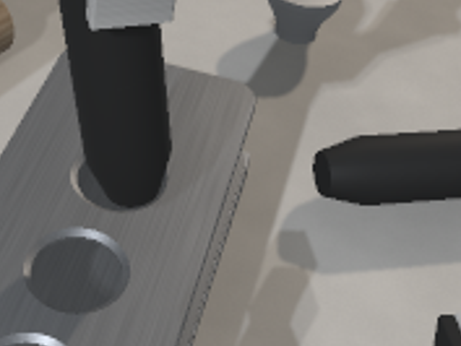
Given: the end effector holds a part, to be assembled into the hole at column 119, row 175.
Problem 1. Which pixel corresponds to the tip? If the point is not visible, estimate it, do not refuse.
(132, 186)
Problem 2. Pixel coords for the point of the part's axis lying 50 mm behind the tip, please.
(115, 54)
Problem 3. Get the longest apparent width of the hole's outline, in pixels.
84 px
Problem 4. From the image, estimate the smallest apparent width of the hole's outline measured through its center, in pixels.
61 px
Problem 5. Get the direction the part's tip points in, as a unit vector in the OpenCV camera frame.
[0.10, 0.80, 0.58]
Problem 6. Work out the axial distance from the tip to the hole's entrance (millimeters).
10.2 mm
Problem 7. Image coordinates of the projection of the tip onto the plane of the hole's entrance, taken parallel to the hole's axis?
(130, 210)
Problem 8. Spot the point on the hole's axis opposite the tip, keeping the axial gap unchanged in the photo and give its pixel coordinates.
(120, 152)
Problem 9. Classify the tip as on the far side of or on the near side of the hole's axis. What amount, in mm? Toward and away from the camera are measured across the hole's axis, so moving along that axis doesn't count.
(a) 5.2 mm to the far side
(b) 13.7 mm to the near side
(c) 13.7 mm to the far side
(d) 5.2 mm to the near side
b
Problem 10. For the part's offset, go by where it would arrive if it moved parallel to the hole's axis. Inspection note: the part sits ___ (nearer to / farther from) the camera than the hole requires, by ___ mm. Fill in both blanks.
Nearer to, 13.7 mm
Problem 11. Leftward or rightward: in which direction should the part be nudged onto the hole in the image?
Leftward
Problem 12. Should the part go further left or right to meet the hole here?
left
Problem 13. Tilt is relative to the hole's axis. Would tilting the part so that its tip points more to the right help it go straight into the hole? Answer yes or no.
no
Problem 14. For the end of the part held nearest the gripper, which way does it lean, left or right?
left
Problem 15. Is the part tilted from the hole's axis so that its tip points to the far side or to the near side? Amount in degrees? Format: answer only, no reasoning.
0°
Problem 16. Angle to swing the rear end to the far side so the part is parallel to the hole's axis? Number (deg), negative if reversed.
0
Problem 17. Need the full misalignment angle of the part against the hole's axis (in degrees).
9°
